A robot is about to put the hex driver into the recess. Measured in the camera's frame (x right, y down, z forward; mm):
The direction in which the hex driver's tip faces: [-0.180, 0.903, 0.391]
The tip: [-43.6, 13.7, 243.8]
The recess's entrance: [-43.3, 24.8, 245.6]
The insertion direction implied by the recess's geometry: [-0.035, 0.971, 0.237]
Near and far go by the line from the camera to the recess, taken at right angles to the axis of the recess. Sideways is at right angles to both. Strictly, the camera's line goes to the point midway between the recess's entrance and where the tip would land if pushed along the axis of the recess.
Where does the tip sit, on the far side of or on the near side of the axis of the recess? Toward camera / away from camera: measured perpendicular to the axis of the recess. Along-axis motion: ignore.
far side
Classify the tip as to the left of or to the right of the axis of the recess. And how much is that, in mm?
left, 0.5 mm
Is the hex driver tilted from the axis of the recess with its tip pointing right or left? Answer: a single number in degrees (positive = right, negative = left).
-7
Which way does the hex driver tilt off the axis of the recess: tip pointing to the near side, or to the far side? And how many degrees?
far side, 11°
